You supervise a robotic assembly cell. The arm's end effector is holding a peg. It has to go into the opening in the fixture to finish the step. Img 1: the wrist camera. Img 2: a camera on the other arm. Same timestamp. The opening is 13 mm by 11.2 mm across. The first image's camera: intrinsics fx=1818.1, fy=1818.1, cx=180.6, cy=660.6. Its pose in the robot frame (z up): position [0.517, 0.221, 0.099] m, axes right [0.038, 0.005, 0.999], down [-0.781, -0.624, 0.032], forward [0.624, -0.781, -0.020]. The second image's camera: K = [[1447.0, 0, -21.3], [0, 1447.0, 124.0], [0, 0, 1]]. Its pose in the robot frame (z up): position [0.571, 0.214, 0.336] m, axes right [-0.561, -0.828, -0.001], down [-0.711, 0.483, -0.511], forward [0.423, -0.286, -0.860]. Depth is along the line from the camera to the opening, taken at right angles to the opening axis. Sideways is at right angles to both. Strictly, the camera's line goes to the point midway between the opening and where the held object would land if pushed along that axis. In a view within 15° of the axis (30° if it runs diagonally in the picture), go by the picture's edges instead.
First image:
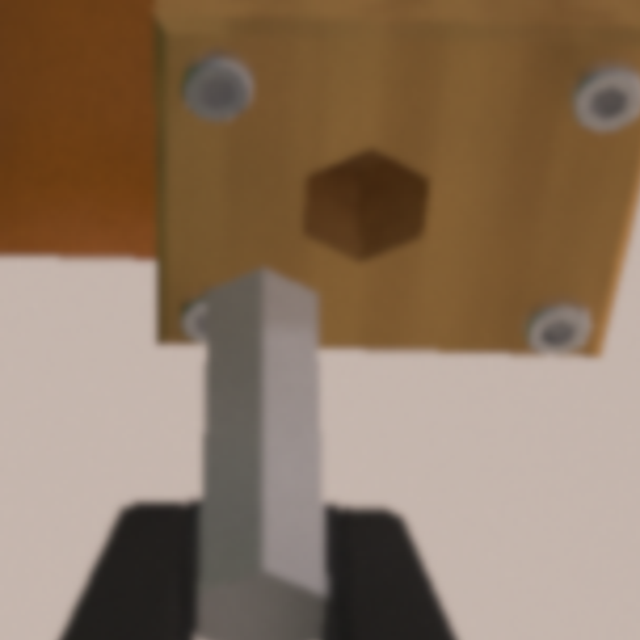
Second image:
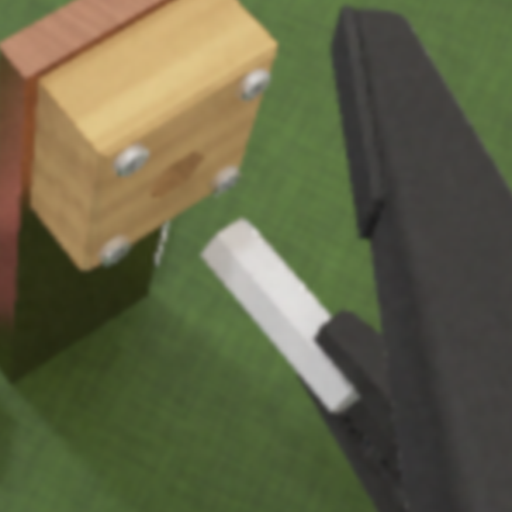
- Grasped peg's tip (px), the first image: (260, 316)
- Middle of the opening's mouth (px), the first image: (365, 207)
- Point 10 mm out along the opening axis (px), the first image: (368, 277)
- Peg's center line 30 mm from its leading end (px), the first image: (260, 567)
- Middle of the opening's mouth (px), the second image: (176, 175)
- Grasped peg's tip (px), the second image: (225, 239)
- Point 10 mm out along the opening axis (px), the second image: (211, 217)
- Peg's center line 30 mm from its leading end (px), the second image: (336, 369)
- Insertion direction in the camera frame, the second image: [-0.56, -0.71, 0.42]
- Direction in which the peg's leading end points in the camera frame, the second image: [-0.56, -0.71, 0.43]
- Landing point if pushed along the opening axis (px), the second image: (184, 191)
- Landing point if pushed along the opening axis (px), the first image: (262, 233)
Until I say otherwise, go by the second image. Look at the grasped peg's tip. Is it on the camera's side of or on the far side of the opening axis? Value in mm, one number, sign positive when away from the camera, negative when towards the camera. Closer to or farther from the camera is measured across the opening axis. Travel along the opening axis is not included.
9.9
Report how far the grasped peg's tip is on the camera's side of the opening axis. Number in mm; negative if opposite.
-9.9
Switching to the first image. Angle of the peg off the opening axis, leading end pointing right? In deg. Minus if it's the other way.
-1
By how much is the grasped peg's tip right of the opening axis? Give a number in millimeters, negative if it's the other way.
-9.6
